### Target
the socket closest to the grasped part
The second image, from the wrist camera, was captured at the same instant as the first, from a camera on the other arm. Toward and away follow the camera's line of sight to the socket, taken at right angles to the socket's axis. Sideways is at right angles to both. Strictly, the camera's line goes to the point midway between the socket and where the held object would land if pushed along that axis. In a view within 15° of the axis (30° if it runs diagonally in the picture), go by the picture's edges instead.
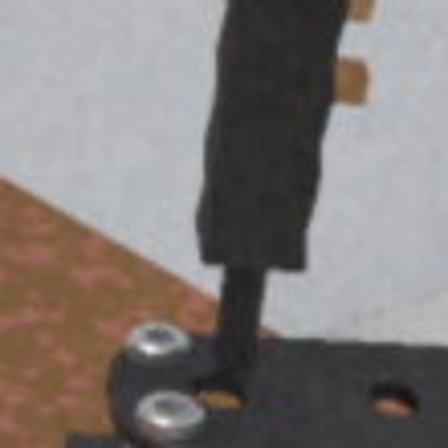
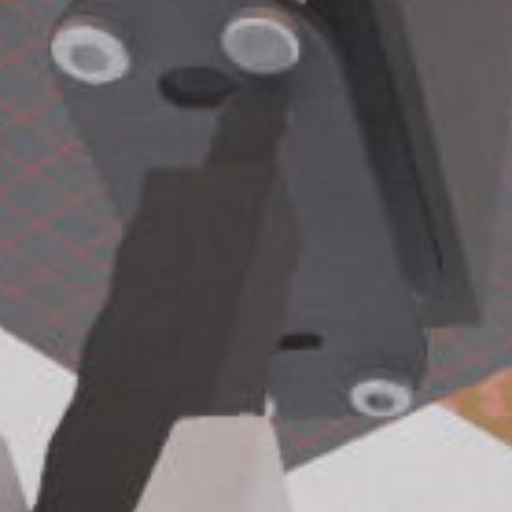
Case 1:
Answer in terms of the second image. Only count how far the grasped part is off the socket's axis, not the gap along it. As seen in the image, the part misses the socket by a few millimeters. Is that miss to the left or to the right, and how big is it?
To the right, 5 mm
